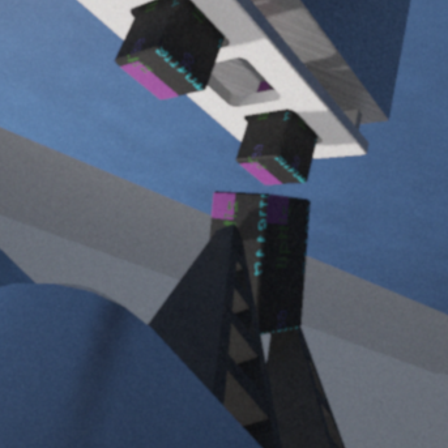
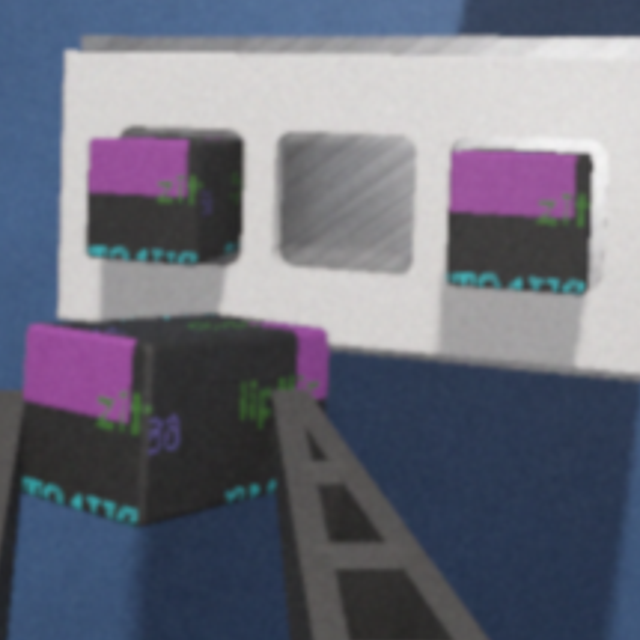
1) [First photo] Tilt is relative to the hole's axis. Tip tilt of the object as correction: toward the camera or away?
As correction, the tip should be tilted 18° away from the camera.
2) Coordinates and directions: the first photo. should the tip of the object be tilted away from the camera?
yes
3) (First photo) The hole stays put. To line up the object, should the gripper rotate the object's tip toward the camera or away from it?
Rotate the tip 18° away from the camera.
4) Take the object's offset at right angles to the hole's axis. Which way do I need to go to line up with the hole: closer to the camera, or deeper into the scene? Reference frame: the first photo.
Deeper into the scene.
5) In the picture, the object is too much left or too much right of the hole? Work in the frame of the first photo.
Too much right
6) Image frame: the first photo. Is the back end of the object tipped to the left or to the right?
right
